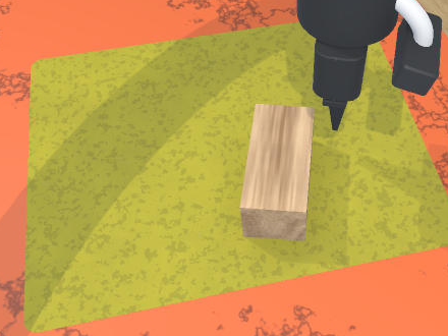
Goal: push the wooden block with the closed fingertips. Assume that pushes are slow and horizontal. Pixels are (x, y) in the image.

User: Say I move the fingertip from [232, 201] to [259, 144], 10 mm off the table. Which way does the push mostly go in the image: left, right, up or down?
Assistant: up

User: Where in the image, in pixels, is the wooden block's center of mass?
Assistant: [279, 170]

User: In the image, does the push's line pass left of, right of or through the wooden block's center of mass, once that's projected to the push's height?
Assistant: Left of it

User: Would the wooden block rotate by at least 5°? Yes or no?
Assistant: Yes
